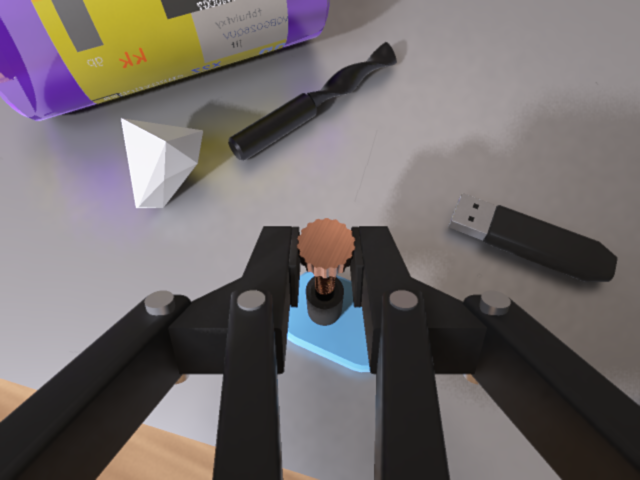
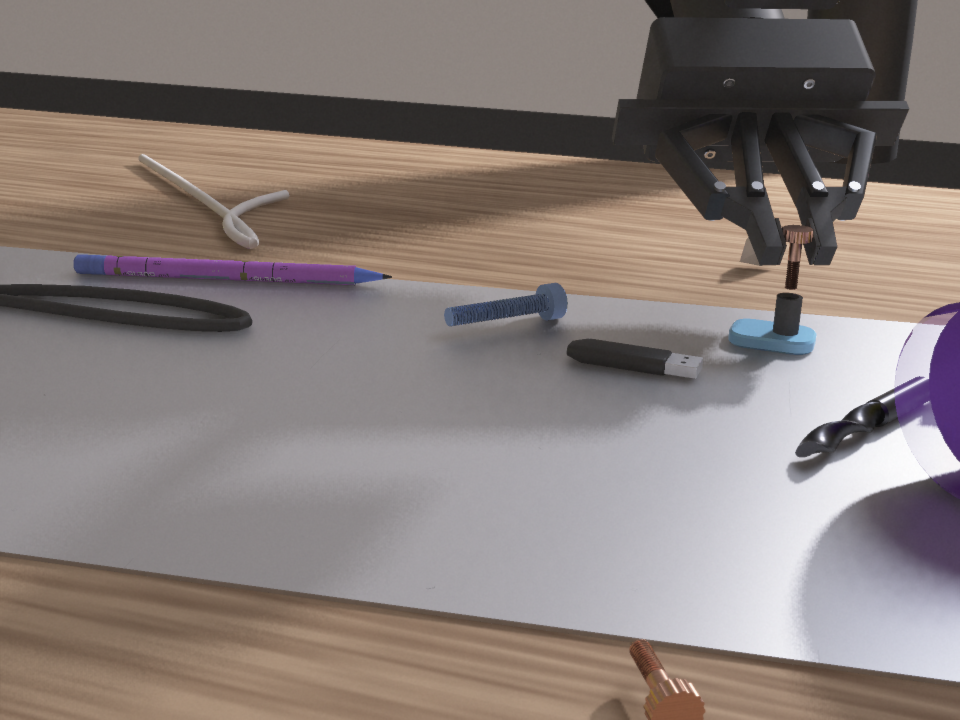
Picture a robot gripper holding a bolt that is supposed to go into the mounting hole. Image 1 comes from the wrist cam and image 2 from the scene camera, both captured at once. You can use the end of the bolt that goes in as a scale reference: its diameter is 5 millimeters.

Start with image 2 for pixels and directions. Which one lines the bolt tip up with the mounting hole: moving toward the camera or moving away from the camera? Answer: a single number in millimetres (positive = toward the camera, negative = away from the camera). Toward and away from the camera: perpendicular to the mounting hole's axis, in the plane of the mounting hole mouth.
0.0
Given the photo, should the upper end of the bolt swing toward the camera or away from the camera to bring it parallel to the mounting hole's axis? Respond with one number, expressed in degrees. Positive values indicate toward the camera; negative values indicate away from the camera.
-0.1
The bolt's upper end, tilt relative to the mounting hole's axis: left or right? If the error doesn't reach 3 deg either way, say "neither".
neither
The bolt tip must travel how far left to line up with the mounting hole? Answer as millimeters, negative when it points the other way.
0.0
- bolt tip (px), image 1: x=324, y=285
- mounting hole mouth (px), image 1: x=324, y=290
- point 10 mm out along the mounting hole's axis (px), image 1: x=324, y=276
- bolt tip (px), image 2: x=790, y=288
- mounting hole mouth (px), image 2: x=789, y=296
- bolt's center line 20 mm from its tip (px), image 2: x=796, y=239
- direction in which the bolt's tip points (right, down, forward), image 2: [-0.02, 0.93, 0.36]
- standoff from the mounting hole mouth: 3.4 mm
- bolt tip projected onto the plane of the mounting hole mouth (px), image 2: x=789, y=296
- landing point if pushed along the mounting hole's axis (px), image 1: x=324, y=290
